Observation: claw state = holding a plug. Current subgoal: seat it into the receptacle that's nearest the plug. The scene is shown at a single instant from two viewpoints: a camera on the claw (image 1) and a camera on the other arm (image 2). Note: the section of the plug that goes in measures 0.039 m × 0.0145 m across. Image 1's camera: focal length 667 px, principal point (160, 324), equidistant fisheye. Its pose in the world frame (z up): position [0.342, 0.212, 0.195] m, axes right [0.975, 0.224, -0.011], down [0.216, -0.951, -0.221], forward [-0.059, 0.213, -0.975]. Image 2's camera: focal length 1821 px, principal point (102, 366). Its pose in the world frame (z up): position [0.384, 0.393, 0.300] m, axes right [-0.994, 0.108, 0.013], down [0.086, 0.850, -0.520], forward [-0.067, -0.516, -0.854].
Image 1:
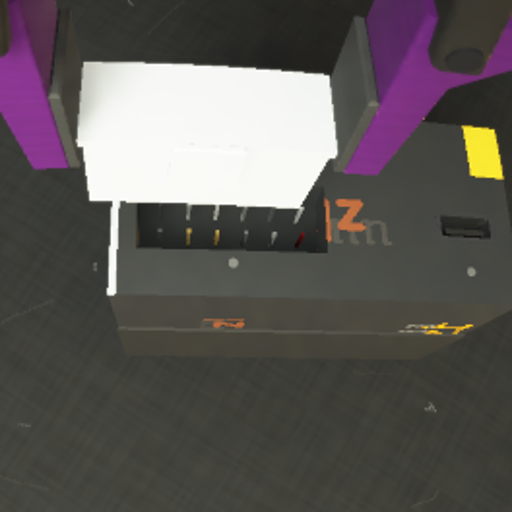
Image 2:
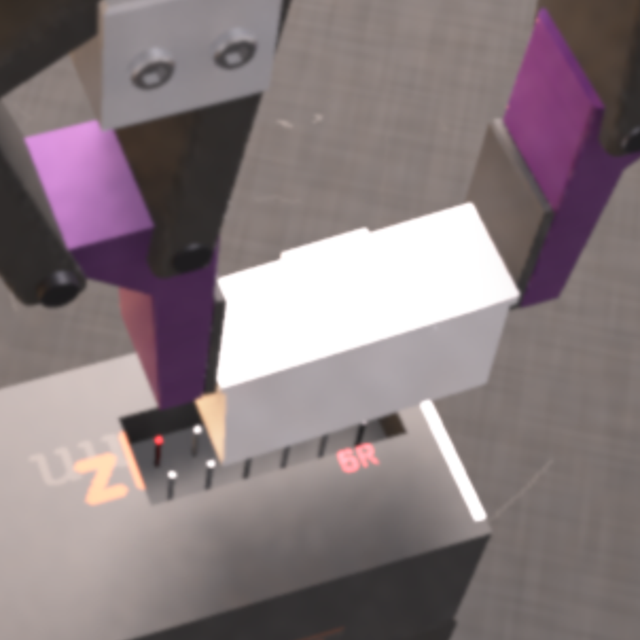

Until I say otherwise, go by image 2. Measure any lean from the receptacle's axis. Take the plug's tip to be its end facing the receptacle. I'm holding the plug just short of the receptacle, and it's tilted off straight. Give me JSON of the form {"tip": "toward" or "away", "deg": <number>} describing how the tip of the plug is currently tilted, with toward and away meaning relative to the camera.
{"tip": "away", "deg": 2.1}

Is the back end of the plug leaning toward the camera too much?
Yes

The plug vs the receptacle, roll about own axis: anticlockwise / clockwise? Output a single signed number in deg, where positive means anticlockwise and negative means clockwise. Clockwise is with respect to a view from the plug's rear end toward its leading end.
0.5

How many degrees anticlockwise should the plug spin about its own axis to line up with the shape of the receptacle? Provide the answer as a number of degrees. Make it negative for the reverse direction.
-0.5

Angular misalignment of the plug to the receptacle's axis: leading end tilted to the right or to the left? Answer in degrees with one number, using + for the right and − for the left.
2.4

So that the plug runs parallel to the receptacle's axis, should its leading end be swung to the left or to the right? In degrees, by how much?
2.4 degrees left

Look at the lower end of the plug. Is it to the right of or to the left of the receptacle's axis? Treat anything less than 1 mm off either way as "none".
Right

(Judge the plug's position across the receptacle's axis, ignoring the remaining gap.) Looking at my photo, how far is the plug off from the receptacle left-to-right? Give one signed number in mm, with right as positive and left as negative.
+8.9 mm
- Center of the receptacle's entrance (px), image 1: (232, 215)
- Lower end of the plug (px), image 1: (195, 169)
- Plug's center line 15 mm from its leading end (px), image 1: (203, 130)
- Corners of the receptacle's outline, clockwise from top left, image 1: (138, 180), (323, 186), (328, 253), (135, 248)
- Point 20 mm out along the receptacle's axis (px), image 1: (242, 174)
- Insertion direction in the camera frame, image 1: [0.01, 0.22, 0.98]
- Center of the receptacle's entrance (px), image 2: (262, 425)
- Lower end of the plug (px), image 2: (335, 382)
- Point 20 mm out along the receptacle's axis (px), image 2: (275, 353)
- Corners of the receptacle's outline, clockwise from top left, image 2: (118, 417), (368, 349), (407, 433), (151, 505)
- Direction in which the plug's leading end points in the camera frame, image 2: [0.04, 0.50, 0.87]
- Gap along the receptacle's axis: 14.0 mm
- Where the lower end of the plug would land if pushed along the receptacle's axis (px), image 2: (324, 431)
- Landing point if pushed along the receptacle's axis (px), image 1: (193, 198)

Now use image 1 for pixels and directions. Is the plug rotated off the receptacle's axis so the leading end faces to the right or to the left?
Left
